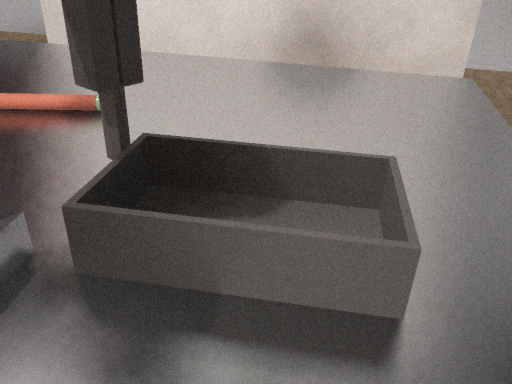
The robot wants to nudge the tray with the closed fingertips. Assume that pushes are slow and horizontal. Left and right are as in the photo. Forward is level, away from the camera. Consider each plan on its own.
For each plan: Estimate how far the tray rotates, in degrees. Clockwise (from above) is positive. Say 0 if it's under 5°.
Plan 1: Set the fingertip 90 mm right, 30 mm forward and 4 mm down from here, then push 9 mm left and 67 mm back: 0
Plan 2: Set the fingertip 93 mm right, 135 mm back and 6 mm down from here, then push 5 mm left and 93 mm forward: -18
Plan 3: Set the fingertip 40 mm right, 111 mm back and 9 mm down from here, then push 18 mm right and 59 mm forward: 26
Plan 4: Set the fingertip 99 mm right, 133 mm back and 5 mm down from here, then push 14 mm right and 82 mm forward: -33
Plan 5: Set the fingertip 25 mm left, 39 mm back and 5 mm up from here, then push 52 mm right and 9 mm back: 0
